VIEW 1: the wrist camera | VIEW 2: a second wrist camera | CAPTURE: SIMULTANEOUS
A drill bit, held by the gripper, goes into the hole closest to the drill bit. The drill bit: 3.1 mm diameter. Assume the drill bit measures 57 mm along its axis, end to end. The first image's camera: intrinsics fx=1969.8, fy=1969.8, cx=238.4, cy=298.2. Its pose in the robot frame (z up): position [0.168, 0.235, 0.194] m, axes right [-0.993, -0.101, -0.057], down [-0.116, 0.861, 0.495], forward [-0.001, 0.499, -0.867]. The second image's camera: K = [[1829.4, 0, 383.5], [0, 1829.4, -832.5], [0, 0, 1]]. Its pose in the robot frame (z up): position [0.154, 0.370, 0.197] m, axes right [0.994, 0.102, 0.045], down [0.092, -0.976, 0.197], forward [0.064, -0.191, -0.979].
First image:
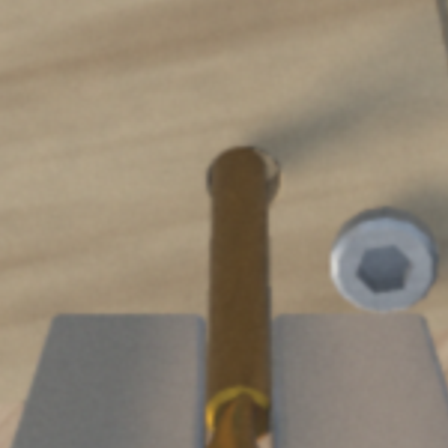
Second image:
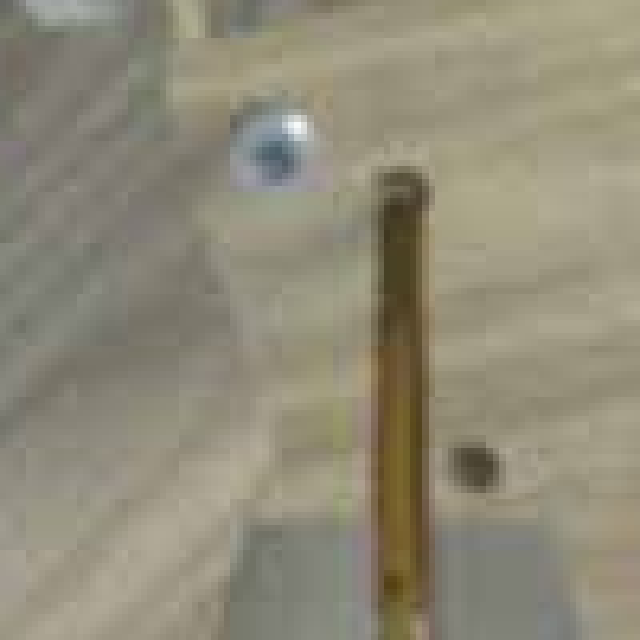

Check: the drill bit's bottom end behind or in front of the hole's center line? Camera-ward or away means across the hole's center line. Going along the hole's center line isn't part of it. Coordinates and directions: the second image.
behind

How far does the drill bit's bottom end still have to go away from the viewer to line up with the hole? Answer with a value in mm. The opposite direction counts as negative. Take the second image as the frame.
-0.9

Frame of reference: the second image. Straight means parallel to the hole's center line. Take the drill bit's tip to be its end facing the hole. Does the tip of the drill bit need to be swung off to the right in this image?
No.

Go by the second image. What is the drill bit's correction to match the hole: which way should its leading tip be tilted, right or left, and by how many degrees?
Left, 3 degrees

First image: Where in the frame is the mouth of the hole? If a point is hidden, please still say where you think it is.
[244, 181]

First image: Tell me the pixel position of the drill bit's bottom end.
[239, 169]

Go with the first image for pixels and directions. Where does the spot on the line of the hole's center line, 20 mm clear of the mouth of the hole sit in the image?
[221, 372]

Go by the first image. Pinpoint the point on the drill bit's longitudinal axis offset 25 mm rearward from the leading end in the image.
[239, 411]

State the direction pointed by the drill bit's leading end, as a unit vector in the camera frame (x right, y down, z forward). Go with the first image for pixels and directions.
[0.00, -0.48, 0.88]

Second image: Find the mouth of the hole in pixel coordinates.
[397, 196]

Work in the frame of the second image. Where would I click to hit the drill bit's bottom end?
[401, 210]

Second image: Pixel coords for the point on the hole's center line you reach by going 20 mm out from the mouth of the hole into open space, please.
[416, 478]

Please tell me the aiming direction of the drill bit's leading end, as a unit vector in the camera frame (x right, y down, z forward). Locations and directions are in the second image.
[0.01, -0.21, 0.98]

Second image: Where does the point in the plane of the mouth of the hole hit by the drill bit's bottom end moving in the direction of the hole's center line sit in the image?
[401, 207]

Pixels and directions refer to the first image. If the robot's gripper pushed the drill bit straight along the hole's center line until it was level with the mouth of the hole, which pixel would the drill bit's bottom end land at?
[239, 167]
